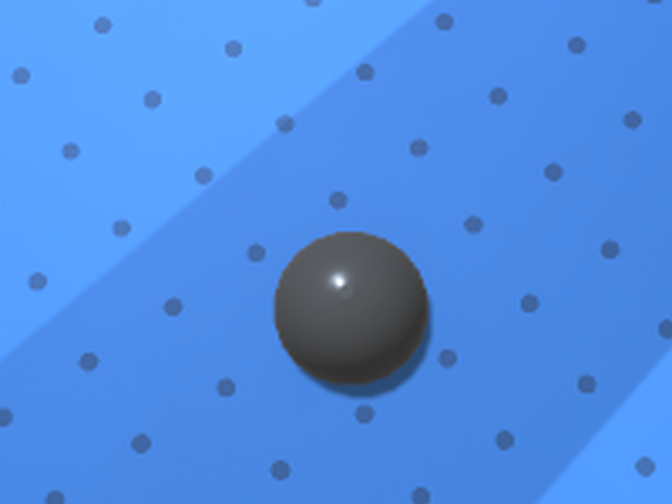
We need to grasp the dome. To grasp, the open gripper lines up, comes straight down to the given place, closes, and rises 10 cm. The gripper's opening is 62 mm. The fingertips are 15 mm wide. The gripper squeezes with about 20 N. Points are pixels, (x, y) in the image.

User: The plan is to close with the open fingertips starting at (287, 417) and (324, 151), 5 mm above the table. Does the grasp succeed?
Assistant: Yes
